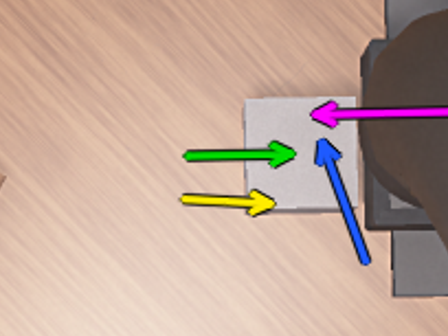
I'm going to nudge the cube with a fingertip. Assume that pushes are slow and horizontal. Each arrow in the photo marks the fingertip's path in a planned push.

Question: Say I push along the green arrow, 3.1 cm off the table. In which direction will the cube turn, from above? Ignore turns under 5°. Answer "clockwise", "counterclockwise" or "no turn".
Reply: no turn

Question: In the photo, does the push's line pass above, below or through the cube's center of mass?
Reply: Through it

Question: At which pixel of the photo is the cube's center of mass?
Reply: [299, 156]
